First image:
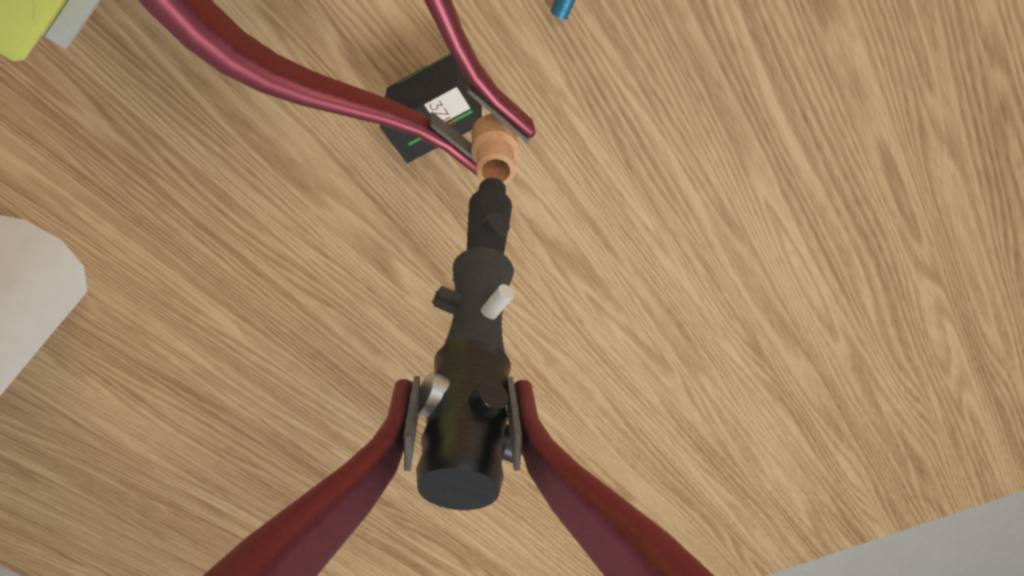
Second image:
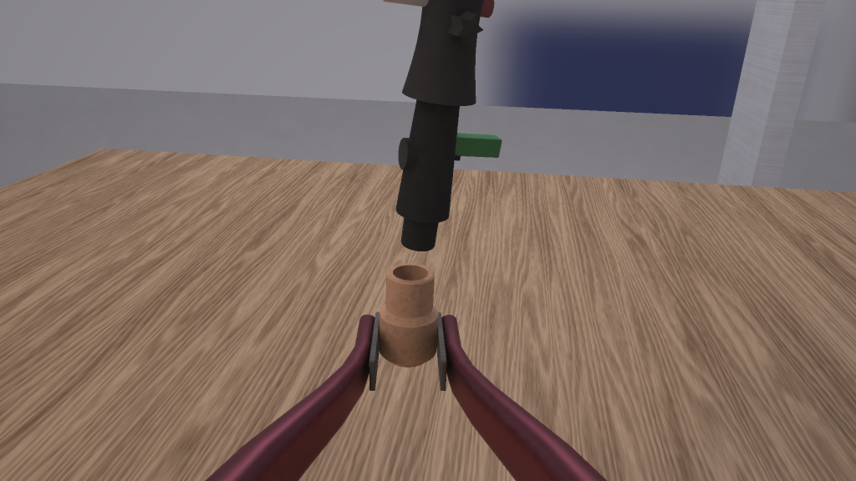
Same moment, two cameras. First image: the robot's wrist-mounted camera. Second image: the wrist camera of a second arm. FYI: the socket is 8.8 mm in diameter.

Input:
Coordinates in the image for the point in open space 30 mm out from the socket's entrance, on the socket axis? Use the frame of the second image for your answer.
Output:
(414, 154)
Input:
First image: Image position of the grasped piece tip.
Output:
(492, 188)
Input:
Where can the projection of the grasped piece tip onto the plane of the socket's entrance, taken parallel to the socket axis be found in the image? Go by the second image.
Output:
(416, 273)
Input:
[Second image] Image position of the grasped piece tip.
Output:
(417, 244)
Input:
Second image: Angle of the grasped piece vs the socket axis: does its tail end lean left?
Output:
no
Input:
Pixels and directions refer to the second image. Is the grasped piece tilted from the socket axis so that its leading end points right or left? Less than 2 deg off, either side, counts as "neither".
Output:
left
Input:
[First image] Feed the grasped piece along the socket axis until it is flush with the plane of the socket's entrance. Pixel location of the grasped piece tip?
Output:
(492, 173)
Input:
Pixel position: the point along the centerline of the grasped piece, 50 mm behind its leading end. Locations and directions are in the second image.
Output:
(448, 29)
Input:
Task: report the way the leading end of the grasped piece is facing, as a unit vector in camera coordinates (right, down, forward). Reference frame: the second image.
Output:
[-0.14, 0.91, 0.40]
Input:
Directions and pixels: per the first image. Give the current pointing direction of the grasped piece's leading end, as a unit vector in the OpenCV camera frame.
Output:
[0.05, -0.70, 0.71]
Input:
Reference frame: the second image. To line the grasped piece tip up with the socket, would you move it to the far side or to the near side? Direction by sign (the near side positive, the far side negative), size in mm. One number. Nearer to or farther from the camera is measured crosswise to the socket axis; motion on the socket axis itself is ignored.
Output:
0
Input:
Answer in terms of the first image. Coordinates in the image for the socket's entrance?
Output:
(496, 171)
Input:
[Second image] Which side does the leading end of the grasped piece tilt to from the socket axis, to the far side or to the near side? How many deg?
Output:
far side, 2 deg
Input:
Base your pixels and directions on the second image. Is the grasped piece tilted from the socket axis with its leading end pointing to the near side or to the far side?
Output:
far side
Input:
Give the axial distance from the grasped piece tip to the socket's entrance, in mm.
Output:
8 mm
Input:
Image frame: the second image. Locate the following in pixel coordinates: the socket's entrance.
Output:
(410, 272)
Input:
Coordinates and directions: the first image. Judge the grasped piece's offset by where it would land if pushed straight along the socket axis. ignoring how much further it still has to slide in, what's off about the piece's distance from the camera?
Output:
it's too far
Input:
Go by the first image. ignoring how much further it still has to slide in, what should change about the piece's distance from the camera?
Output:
make it closer
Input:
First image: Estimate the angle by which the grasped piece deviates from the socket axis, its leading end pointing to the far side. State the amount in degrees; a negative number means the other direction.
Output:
-2
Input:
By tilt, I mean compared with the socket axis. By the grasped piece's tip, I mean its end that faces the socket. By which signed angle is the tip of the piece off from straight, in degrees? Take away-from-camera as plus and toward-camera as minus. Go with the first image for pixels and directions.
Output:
-2°
